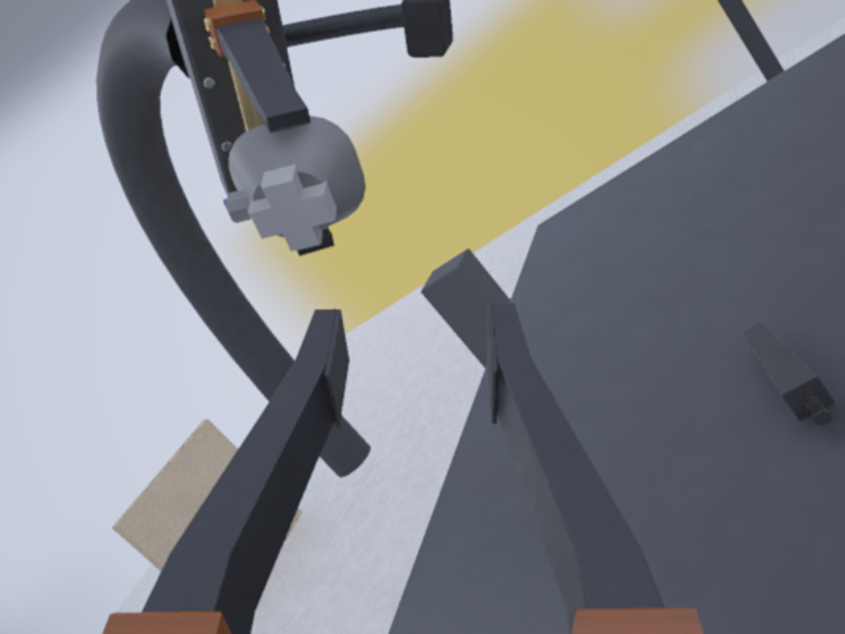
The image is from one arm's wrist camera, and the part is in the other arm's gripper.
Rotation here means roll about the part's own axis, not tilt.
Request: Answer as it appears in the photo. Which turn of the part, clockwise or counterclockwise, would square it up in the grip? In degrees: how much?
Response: 9.5 degrees clockwise
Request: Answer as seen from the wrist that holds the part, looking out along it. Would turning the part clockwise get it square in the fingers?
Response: no
